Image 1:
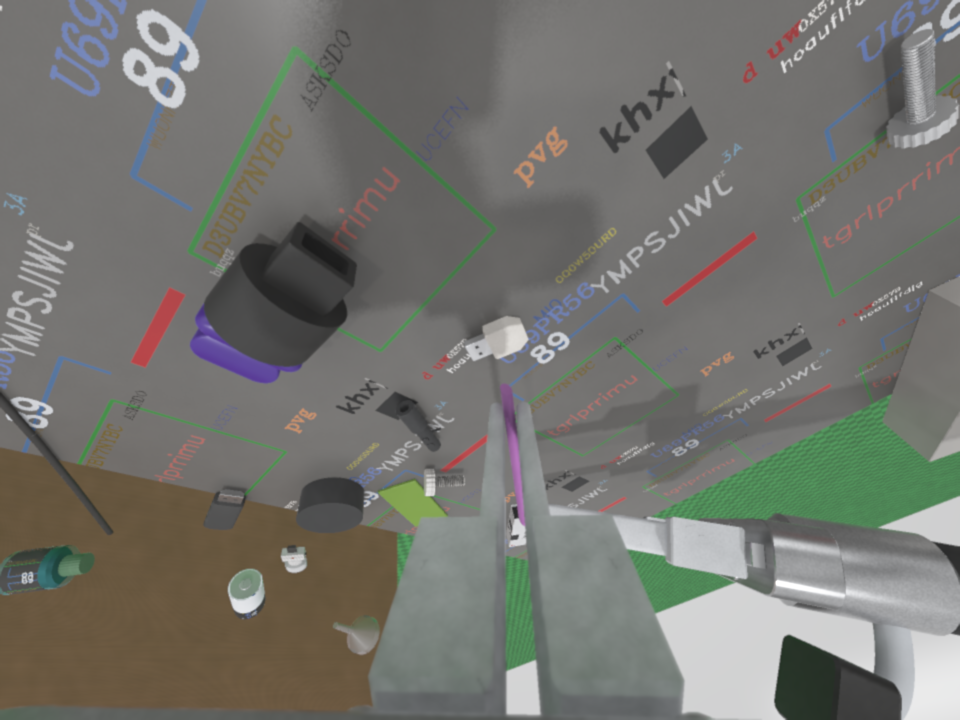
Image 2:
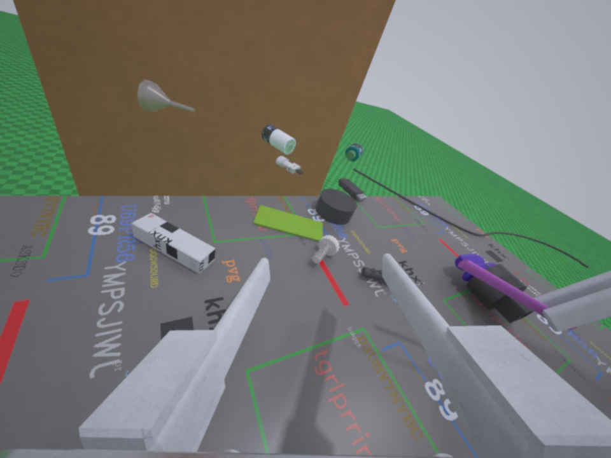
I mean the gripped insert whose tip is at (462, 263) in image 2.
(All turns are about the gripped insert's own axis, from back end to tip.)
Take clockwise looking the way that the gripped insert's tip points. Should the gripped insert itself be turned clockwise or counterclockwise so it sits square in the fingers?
clockwise

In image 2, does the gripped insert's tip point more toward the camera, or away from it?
toward
